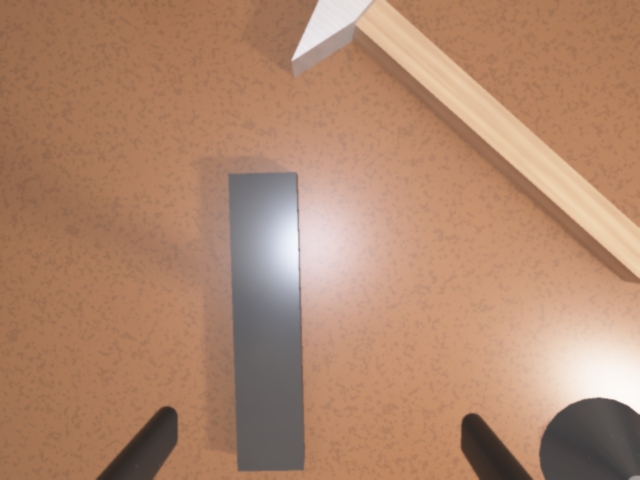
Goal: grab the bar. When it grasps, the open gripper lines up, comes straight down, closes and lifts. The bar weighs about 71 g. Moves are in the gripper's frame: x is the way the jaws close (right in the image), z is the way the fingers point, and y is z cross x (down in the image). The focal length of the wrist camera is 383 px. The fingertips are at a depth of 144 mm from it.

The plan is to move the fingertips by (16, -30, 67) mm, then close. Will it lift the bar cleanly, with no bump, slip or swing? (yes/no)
no
